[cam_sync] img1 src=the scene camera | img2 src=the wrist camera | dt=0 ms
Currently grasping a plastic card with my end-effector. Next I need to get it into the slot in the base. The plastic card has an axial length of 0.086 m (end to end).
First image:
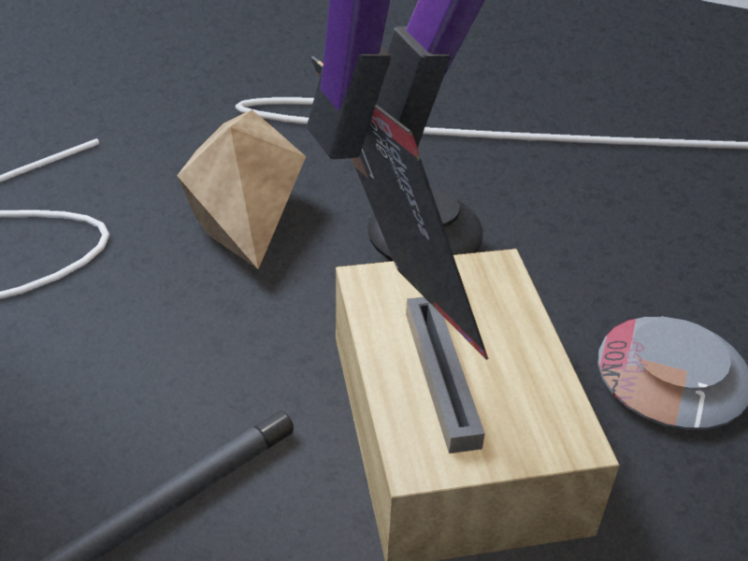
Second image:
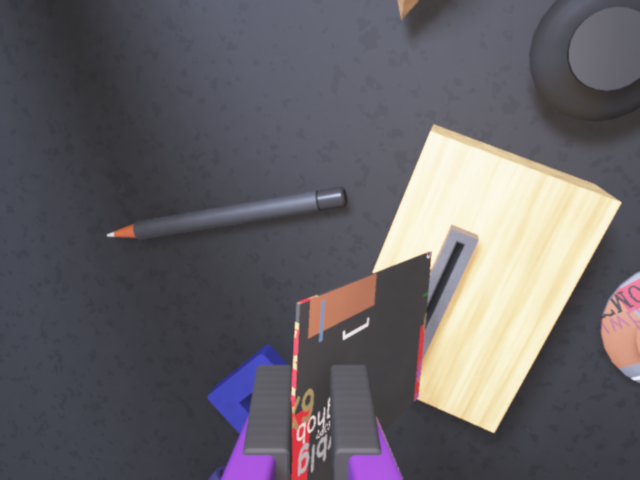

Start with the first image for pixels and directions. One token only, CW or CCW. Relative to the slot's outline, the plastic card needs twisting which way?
CW

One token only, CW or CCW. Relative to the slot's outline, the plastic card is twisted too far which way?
CCW

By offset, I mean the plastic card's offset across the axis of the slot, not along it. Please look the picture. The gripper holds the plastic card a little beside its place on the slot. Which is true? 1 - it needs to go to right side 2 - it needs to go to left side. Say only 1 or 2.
1

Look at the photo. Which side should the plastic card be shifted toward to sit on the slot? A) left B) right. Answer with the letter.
B

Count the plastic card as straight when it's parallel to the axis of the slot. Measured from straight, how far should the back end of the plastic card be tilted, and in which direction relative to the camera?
6°, away from the camera

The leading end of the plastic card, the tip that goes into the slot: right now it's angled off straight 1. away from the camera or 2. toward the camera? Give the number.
1

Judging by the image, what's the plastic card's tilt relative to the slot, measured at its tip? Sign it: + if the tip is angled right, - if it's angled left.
18°
